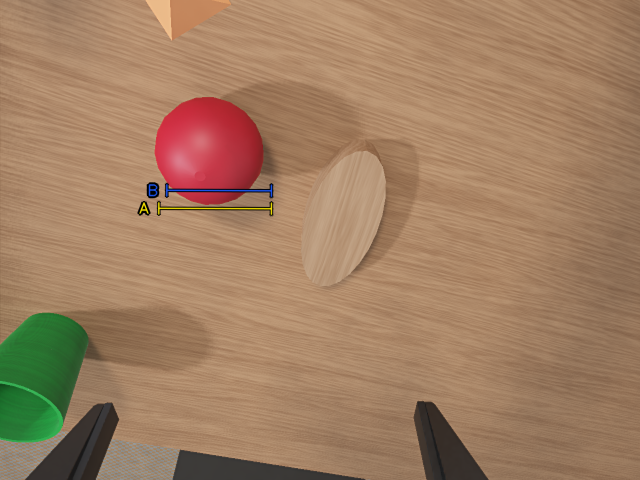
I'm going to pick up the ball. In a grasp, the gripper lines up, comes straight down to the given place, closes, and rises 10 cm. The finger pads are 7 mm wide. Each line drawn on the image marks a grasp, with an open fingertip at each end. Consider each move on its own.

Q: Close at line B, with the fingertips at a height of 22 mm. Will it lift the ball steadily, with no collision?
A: No

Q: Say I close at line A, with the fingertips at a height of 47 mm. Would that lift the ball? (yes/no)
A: no
